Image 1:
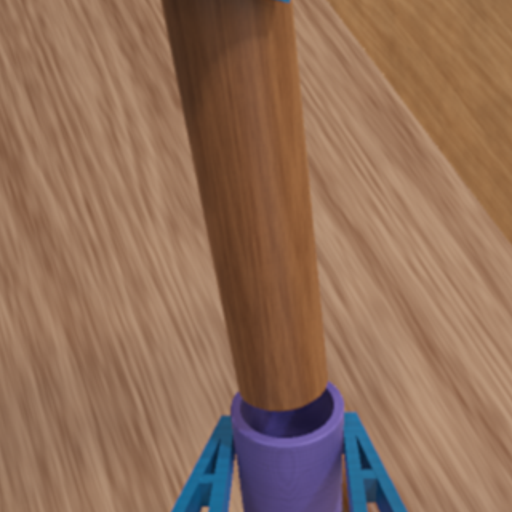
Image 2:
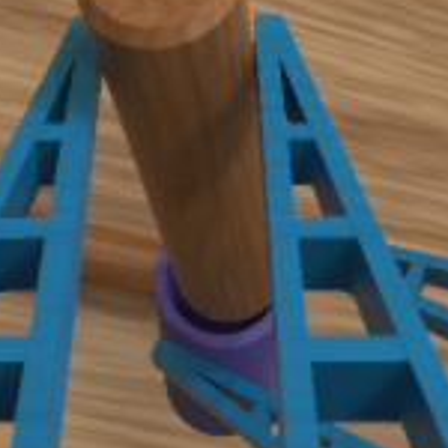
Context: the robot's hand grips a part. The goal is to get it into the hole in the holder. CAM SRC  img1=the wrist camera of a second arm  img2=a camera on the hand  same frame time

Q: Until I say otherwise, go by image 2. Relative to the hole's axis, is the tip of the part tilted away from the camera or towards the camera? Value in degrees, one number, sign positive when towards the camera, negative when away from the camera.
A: -2

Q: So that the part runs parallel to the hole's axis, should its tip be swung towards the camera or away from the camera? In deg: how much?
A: 2 degrees towards

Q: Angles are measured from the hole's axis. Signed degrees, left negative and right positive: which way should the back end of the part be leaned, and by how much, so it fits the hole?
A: +5°

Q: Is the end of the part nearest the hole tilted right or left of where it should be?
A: right

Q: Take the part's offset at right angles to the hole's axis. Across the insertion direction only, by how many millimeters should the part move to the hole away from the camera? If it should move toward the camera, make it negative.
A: +1 mm

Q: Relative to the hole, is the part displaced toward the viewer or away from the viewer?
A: Toward the viewer
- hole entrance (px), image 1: (287, 404)
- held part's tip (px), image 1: (284, 388)
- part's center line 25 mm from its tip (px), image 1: (271, 302)
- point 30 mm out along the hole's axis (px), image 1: (282, 310)
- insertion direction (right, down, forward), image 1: [0.02, 0.79, 0.62]
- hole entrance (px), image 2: (222, 277)
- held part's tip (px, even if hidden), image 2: (230, 270)
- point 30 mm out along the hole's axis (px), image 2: (223, 220)
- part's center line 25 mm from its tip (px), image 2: (219, 226)
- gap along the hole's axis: 8 mm
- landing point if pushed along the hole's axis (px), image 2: (229, 283)
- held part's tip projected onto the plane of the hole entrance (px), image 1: (285, 410)

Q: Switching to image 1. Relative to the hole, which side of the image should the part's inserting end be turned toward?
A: Left
